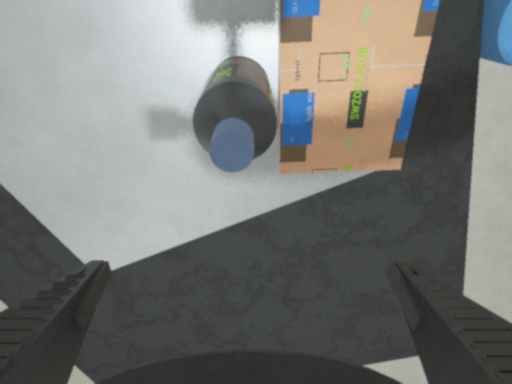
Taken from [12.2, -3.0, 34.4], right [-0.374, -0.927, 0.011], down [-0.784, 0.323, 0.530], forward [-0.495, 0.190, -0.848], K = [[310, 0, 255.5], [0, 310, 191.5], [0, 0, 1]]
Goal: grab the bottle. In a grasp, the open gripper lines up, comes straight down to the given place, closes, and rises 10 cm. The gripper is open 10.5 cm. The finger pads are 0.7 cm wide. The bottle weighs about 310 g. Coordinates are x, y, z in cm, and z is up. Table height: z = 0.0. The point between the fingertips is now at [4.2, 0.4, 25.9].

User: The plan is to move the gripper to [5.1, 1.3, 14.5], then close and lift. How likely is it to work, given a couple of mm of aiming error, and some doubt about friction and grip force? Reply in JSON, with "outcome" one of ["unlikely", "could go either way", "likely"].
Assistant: {"outcome": "likely"}
